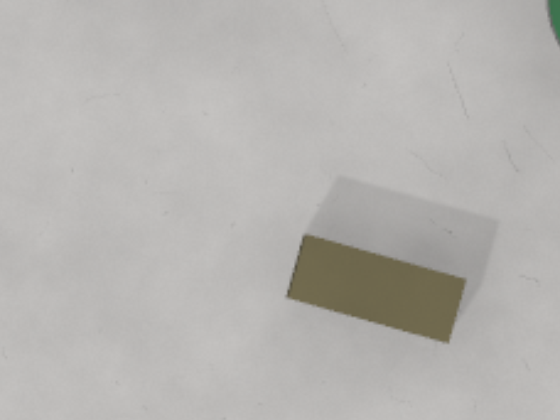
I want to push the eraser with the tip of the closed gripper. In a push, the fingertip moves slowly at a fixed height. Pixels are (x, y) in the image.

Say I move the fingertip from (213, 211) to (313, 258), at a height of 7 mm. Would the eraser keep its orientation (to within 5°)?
Yes

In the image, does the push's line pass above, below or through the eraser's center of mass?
Through it

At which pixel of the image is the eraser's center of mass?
(375, 288)

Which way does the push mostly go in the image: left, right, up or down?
right
